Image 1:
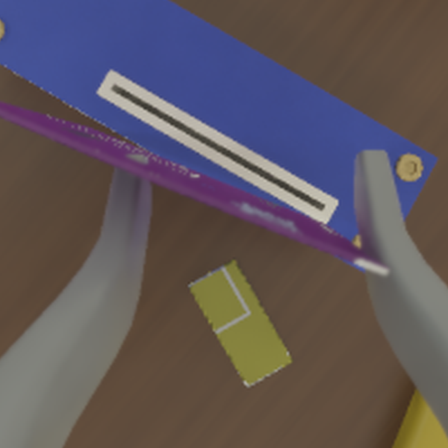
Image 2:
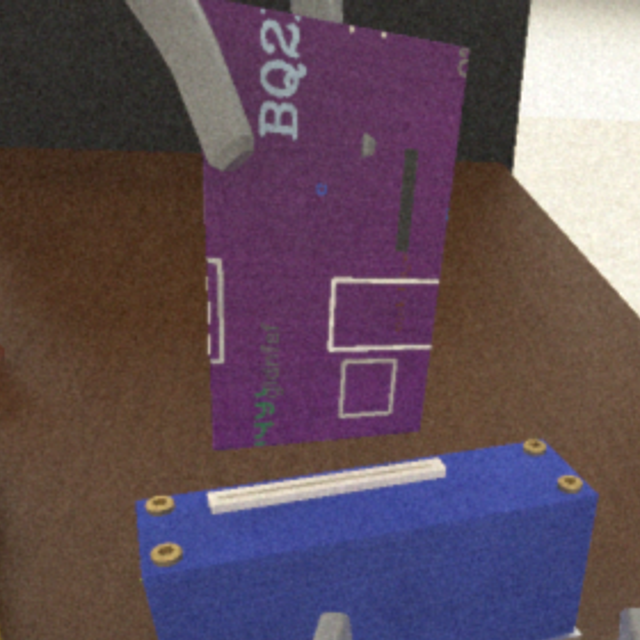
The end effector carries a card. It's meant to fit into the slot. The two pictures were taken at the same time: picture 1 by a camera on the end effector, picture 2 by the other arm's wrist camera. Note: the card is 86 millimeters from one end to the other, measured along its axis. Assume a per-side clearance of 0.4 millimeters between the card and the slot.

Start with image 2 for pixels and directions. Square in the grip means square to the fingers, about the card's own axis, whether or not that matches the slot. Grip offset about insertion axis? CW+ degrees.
+23°
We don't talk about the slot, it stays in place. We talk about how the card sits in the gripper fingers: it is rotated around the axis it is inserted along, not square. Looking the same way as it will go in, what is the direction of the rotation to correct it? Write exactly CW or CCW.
CCW
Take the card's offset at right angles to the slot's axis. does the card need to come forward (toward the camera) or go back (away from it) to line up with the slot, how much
forward, 6.8 mm
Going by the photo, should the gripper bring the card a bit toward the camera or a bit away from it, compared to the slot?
A bit toward the camera, 6.8 mm.
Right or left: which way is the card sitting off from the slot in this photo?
left
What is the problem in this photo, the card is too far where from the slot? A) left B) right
A
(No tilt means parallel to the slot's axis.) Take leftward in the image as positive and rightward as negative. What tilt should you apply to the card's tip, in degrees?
-7°
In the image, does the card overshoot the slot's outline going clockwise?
No.
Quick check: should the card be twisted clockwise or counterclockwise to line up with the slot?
clockwise
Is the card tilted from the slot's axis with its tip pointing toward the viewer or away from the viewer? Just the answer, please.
Toward
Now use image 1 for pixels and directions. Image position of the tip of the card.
(205, 177)
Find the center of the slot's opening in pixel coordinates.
(219, 148)
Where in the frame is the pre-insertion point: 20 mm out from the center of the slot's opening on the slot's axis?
(225, 151)
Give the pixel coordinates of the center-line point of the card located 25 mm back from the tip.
(197, 178)
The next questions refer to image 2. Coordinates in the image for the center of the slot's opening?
(331, 480)
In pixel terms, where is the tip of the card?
(323, 440)
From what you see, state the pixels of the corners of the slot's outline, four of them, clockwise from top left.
(221, 496), (430, 463), (433, 466), (221, 499)
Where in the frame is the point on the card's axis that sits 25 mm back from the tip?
(328, 342)
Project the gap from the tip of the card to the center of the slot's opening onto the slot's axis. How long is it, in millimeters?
7.9 mm
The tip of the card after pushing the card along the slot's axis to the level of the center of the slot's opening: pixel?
(325, 467)
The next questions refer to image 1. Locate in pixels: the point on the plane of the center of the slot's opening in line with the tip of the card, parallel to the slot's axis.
(203, 175)
